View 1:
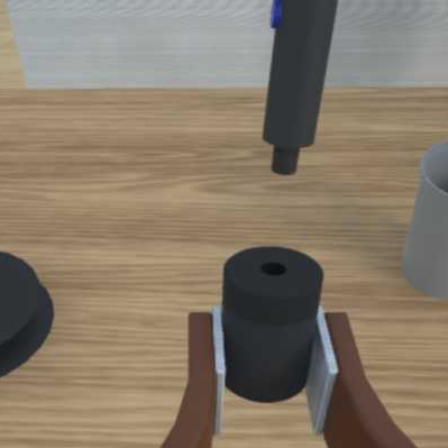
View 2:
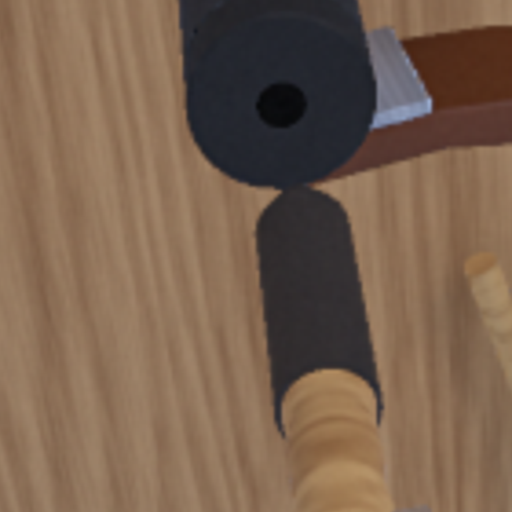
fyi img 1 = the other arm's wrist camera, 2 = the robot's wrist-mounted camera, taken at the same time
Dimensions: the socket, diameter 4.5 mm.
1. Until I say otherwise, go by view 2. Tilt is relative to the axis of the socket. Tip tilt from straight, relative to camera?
2° away from the camera.
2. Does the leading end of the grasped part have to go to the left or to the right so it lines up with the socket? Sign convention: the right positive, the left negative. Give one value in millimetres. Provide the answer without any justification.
-0.2
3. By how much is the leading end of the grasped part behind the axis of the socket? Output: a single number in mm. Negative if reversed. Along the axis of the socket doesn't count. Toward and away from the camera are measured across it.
0.0
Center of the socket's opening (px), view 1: [273, 268]
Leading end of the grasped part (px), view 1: [283, 170]
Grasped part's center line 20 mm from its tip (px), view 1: [304, 27]
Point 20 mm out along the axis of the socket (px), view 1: [284, 155]
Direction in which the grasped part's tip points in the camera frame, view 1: [-0.04, 0.80, 0.60]
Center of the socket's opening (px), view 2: [281, 105]
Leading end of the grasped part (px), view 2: [298, 204]
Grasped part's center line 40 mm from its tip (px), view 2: [339, 481]
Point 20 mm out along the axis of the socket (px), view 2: [298, 219]
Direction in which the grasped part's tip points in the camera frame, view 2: [-0.01, -0.65, 0.76]
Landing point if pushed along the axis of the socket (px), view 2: [284, 104]
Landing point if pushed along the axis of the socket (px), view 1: [273, 269]
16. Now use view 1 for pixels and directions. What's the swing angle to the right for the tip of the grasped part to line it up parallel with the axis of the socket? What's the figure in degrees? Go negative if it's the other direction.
2
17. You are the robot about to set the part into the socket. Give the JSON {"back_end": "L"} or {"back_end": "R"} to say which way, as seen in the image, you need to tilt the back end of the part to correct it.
{"back_end": "L"}
